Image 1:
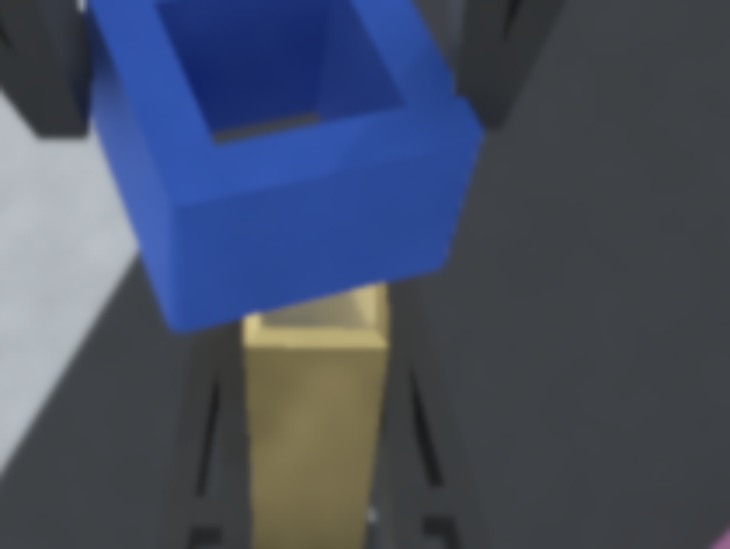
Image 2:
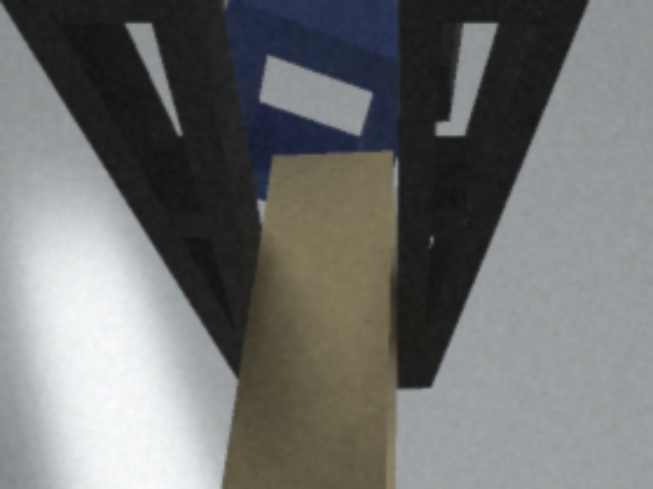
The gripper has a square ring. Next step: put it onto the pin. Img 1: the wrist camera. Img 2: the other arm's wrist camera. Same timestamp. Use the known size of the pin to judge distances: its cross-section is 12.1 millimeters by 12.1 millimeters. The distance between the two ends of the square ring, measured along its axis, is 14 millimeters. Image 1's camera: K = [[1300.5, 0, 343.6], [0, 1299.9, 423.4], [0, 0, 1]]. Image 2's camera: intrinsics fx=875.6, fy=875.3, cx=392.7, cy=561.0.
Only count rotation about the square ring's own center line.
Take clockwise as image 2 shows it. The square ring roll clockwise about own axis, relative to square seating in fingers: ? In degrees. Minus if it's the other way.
20
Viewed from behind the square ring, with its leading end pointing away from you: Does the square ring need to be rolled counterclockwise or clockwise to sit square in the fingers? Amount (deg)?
20 deg clockwise
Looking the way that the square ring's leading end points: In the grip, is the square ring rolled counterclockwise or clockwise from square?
counterclockwise
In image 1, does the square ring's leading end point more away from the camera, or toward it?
away
